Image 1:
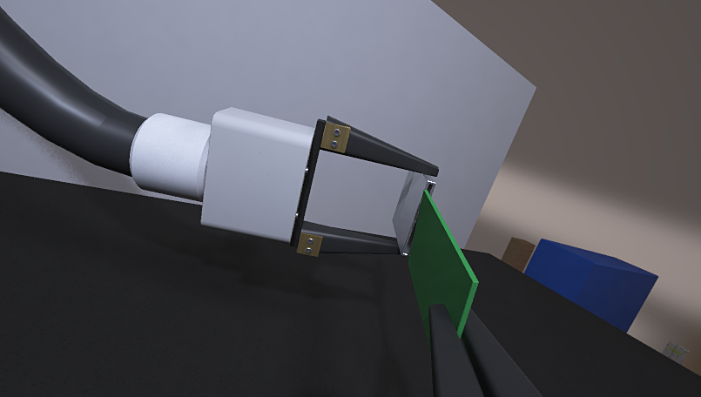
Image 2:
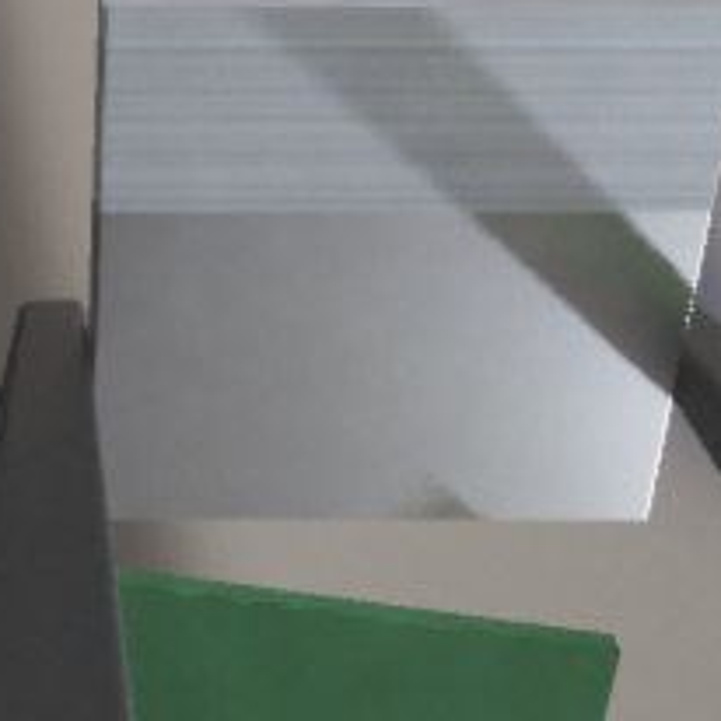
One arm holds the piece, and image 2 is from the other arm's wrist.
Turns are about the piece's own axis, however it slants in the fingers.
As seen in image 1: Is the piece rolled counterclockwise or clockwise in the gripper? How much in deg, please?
clockwise, 6.6°

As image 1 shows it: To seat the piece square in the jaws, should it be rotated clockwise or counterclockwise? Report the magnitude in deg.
counterclockwise, 6.6°

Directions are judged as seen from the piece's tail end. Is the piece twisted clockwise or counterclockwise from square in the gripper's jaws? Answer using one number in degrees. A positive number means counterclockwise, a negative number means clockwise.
-6.6
